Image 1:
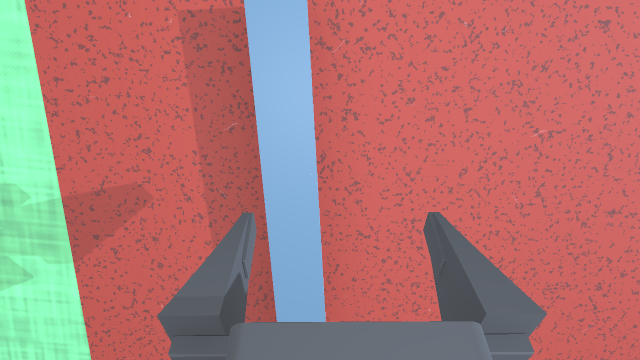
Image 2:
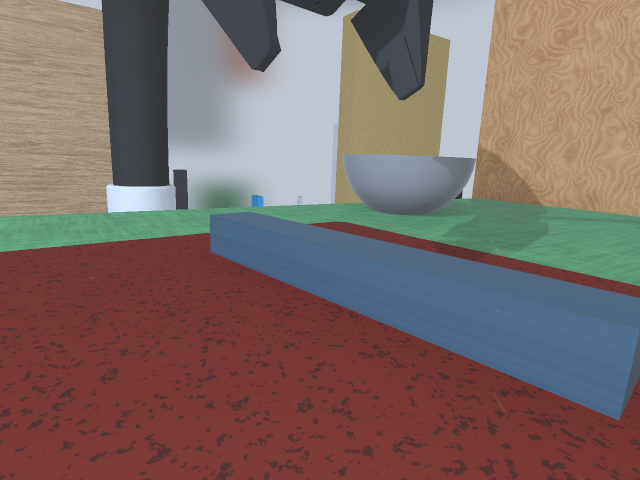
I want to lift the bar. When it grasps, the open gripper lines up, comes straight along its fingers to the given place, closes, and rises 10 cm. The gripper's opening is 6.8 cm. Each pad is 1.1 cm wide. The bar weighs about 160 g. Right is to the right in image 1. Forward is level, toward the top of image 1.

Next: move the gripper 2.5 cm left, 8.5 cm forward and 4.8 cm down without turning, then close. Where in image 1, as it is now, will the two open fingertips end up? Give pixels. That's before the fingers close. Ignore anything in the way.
(206, 6) and (356, 7)

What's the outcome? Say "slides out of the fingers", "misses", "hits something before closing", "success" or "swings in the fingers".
misses

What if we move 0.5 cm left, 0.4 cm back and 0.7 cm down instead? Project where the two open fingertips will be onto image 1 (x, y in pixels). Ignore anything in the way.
(247, 223) and (408, 223)

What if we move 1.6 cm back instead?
(257, 258) and (422, 257)

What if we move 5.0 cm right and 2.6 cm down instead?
(370, 198) and (515, 198)

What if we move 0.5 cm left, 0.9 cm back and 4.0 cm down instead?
(257, 205) and (391, 205)

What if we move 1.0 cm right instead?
(280, 221) and (450, 220)

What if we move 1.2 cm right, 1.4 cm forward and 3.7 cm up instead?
(275, 226) and (504, 225)

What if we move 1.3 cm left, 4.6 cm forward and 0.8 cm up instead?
(205, 107) and (404, 108)
